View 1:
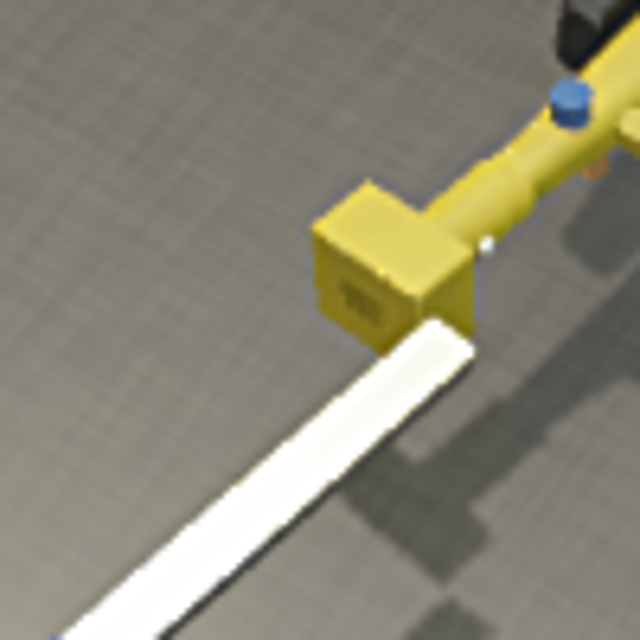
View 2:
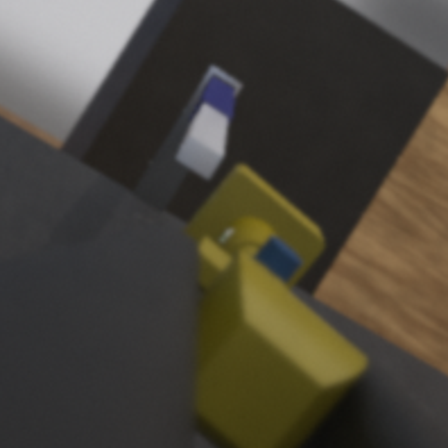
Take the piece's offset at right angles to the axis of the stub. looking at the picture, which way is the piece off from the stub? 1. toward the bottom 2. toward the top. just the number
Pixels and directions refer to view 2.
1
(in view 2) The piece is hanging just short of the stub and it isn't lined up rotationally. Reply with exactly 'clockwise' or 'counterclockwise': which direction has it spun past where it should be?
clockwise
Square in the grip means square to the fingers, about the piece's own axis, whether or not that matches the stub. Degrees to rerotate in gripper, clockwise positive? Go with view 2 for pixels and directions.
-8°
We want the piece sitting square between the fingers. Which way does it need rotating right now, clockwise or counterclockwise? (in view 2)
It needs rotating counterclockwise, by 8°.
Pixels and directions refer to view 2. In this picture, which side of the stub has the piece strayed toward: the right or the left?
It has strayed toward the right.
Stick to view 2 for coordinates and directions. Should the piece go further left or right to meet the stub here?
left
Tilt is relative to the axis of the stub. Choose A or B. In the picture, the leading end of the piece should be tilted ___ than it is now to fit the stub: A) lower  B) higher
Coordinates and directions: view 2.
B
